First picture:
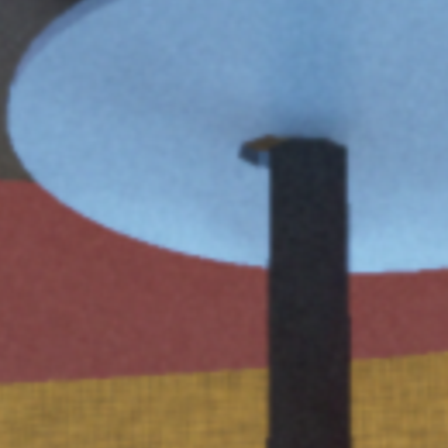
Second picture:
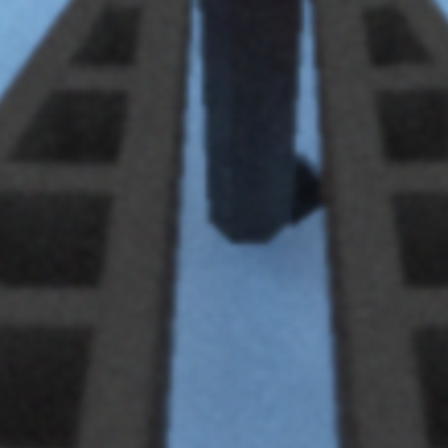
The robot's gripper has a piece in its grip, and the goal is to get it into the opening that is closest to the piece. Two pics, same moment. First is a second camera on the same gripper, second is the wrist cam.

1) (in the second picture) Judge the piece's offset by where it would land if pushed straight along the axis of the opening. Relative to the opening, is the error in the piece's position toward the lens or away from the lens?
Toward the lens
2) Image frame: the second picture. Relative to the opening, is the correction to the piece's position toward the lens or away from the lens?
Away from the lens
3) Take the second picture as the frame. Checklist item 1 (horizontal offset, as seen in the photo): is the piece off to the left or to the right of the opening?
Left
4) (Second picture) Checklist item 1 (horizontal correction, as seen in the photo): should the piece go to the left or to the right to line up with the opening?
Right
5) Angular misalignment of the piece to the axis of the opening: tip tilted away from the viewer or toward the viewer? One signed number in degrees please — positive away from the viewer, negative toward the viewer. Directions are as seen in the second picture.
1
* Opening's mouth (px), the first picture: [279, 152]
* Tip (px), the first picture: [308, 154]
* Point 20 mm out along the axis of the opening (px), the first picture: [279, 314]
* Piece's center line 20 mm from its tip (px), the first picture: [309, 319]
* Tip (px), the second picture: [249, 206]
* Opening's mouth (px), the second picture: [281, 187]
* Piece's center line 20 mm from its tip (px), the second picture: [250, 116]
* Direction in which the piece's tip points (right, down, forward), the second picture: [-0.01, 0.57, 0.82]
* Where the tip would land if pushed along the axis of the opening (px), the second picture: [249, 214]
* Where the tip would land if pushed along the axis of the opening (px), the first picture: [308, 140]
